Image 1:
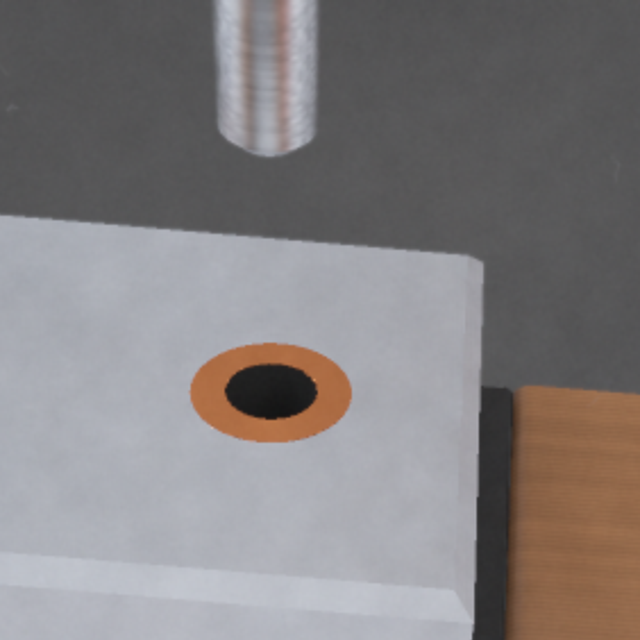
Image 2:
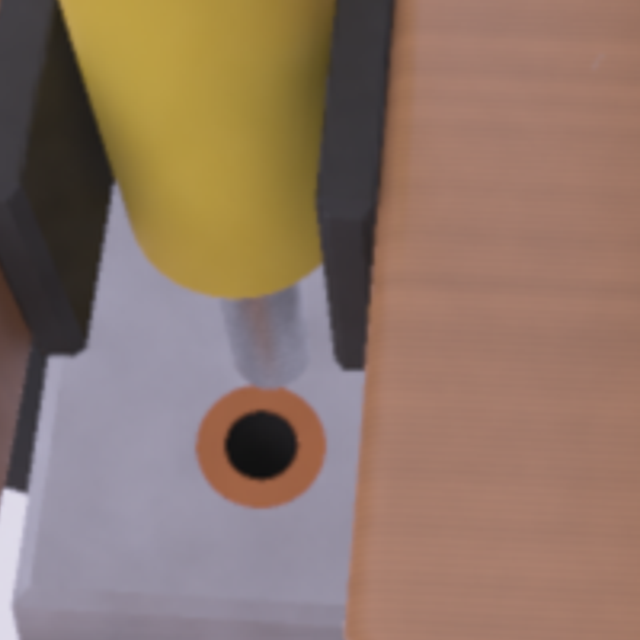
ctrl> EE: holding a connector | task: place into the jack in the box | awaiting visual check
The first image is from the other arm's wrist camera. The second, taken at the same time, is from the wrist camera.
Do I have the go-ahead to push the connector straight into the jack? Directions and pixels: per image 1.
No. Swing the connector's tail end 7 degrees away from the viewer, pivoting on its tip. Then push it straight in.

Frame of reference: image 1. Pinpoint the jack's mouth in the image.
(271, 391)

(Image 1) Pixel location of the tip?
(268, 134)

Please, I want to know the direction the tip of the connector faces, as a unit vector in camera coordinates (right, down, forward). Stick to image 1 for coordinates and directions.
[-0.08, 0.62, 0.78]

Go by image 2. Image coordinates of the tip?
(272, 356)

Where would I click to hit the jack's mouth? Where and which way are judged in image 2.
(261, 445)

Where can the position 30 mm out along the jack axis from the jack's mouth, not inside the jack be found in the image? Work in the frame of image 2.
(295, 199)

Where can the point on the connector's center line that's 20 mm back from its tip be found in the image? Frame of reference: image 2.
(237, 172)

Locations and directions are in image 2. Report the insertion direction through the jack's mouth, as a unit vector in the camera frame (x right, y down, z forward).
[-0.14, 0.54, 0.83]

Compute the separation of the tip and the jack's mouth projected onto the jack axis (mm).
12.7

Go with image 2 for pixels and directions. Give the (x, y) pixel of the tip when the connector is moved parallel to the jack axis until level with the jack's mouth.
(260, 445)

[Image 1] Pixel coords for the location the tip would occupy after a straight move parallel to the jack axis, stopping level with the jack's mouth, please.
(271, 391)
